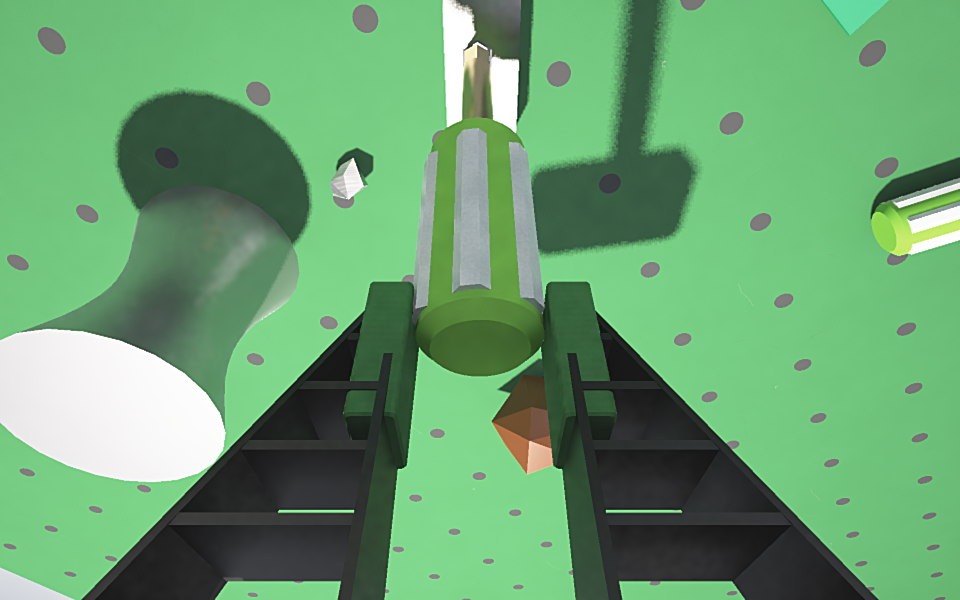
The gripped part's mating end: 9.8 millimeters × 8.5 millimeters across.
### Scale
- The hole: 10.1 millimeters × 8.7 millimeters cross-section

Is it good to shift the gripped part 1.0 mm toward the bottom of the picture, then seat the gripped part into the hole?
Not yet. Swing the gripped part's tail end 13.3° toward the top of the picture, pivoting on its tip. Then make that move, and push it straight in.

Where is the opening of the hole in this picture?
[477, 58]

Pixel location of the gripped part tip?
[476, 57]

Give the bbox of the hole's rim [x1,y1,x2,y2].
[464, 44, 489, 72]

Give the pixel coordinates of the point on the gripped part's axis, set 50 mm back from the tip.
[477, 142]

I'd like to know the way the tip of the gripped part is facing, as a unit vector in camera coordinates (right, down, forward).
[-0.01, -0.77, 0.63]

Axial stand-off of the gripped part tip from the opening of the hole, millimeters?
Can't tell exactly when looking along the axis: about 0 to 19 mm. A look from the side would help.

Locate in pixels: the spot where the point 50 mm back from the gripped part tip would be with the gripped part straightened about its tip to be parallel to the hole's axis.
[476, 102]

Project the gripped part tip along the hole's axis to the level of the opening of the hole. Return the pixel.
[476, 55]
